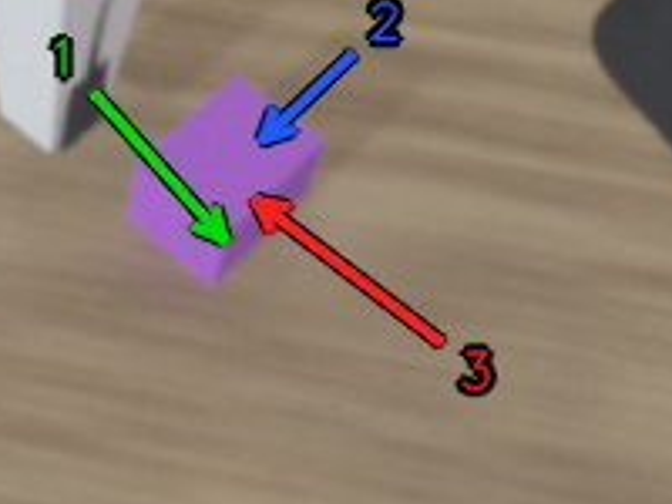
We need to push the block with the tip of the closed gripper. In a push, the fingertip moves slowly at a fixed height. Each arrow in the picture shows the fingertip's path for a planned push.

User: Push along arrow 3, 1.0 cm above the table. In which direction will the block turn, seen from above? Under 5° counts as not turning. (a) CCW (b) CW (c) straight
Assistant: c
